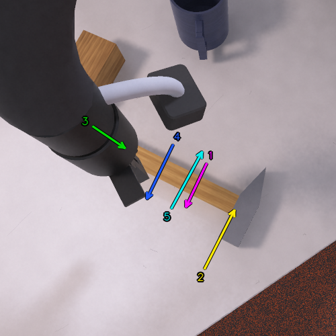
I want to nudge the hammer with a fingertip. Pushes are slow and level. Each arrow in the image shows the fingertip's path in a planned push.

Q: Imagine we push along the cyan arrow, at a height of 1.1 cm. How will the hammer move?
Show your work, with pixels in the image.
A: The push goes from (171, 208) to (202, 152).
In the image, it goes mostly up.
The center of mass is at (236, 208).
The push's line passes left of the center of mass.
Pushing up, left of the center of mass, turns it clockwise.
Answer: It slides, and turns clockwise by about 40° (seen from above).
